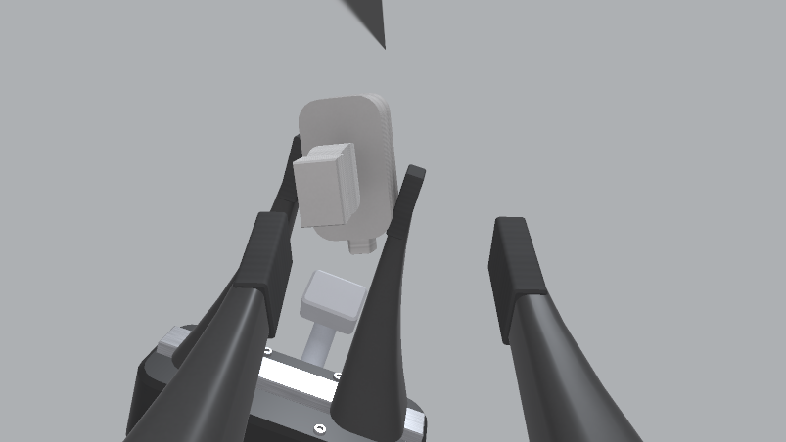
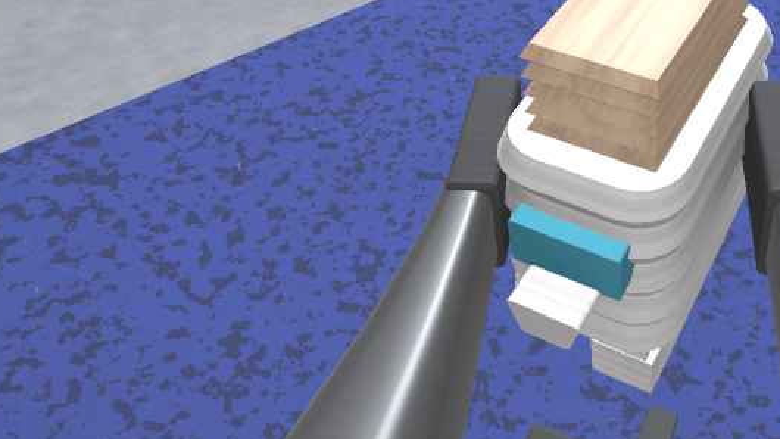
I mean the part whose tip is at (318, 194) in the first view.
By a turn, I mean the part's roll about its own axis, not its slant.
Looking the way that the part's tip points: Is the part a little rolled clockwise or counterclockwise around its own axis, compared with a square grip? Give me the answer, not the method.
Clockwise

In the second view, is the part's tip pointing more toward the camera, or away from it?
Away

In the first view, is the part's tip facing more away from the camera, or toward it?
Toward

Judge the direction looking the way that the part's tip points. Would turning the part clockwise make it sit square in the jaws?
No

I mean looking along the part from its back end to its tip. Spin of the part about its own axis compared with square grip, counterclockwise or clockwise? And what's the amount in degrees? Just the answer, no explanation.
Clockwise, 24°
